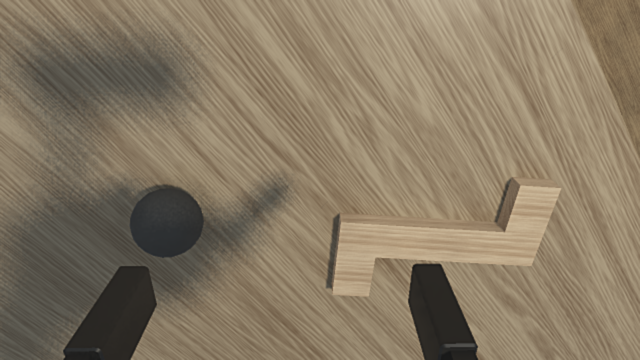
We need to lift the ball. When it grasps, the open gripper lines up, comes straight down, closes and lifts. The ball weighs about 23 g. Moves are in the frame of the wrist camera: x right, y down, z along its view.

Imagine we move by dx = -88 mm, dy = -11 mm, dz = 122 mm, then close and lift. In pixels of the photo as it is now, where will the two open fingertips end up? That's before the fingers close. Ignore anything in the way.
(89, 213) and (215, 212)

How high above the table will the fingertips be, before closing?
25 mm

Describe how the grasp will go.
It's held firmly, and lifts cleanly.
